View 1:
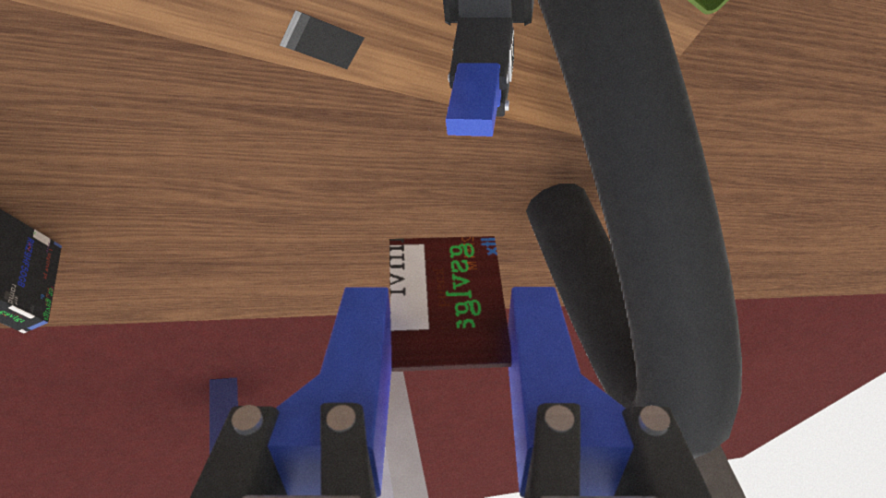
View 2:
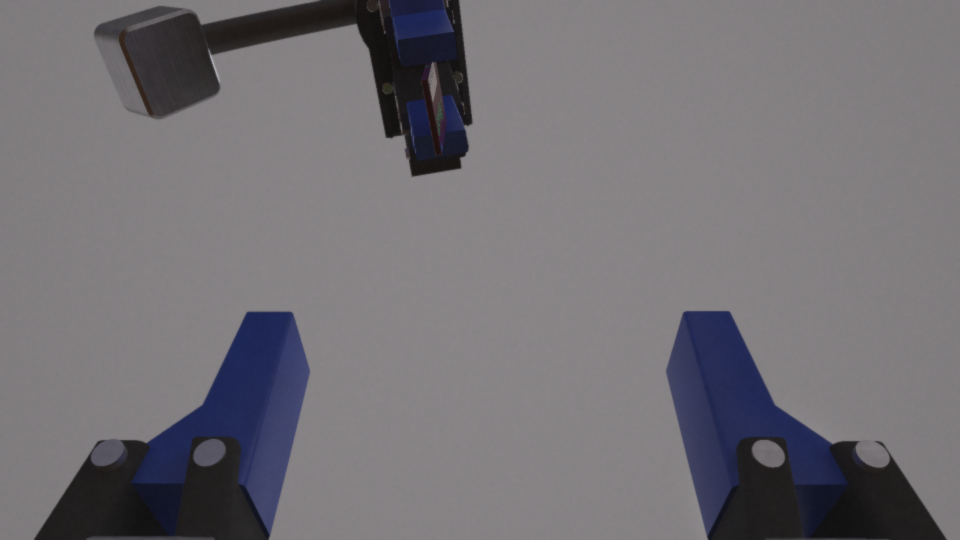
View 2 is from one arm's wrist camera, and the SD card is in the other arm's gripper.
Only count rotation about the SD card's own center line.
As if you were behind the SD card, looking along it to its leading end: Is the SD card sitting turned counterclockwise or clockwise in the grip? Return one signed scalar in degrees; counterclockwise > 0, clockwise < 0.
-2.9

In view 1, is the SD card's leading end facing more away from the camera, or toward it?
Away

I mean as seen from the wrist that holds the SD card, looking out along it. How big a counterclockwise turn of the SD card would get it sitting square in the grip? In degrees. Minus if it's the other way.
2.9

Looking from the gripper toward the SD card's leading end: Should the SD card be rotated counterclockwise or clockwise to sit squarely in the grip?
Counterclockwise
